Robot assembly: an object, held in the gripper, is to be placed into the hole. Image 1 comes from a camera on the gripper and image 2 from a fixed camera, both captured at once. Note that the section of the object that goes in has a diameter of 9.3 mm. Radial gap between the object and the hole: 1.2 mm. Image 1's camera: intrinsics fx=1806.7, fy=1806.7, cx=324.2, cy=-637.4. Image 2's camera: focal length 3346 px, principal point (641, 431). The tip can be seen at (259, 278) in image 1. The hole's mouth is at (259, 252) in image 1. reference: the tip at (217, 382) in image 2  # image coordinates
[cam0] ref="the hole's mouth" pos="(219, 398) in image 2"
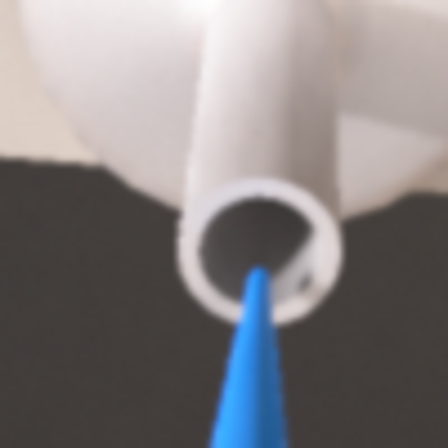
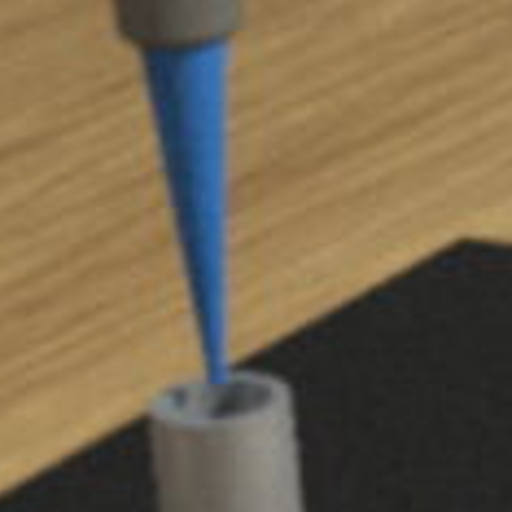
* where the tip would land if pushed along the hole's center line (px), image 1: (260, 270)
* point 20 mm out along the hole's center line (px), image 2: (200, 220)
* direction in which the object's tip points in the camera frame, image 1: [0.00, -0.15, 0.99]
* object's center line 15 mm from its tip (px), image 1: (252, 392)
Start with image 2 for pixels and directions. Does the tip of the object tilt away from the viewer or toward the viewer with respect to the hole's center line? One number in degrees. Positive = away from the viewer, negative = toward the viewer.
0
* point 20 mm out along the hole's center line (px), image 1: (250, 405)
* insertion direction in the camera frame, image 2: [0.05, 0.93, 0.37]
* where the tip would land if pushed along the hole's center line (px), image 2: (218, 392)
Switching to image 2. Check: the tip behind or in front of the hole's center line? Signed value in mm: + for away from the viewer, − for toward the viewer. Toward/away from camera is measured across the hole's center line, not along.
1.9
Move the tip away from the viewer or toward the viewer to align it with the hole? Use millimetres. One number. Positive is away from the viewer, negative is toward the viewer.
-1.9
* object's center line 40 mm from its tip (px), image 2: (179, 19)
